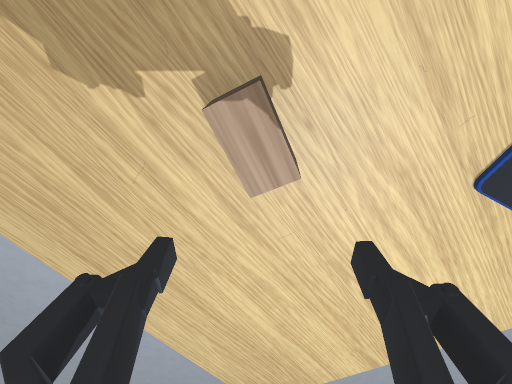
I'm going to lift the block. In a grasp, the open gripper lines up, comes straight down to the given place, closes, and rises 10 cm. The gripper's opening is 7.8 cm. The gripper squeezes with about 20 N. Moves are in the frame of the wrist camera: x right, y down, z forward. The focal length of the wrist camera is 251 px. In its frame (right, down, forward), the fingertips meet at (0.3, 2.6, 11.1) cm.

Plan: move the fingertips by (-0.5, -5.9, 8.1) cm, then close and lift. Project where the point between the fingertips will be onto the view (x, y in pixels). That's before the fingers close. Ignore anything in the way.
(253, 148)

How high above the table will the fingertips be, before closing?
3.7 cm

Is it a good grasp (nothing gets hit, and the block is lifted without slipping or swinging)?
Yes.

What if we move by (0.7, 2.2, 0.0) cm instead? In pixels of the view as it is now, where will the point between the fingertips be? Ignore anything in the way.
(279, 299)

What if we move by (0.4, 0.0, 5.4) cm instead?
(266, 231)

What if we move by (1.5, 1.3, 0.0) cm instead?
(297, 279)

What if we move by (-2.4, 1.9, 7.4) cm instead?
(226, 252)
